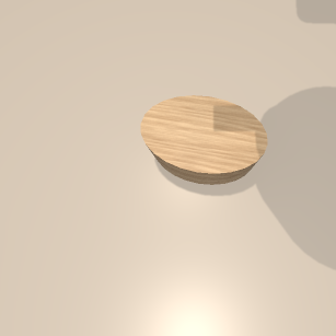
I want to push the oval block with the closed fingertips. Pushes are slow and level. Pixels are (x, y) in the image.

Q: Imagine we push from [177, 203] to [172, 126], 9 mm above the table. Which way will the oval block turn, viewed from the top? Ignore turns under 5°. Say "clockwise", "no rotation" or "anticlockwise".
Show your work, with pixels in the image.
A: In the image, it goes mostly up.
The center of mass is at [203, 144]. Projected to the push's height, it's at [203, 149].
The push's line passes left of the center of mass.
Pushing up, left of the center of mass, turns it clockwise.
Answer: clockwise
